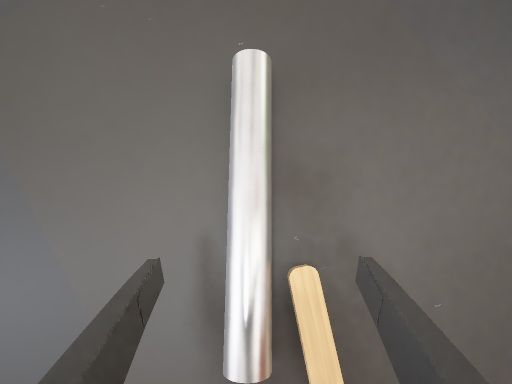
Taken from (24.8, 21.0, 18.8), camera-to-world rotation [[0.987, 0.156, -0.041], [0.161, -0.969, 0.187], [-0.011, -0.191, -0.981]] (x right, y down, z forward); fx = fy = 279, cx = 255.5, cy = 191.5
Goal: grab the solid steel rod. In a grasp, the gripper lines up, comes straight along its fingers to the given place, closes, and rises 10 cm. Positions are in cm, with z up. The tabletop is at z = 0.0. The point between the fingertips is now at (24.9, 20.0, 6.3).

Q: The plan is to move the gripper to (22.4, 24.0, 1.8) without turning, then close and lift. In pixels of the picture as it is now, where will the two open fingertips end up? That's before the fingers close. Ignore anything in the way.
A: (162, 192) and (297, 191)

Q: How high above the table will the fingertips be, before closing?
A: 1.8 cm

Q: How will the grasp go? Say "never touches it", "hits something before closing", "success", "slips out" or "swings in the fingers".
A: success
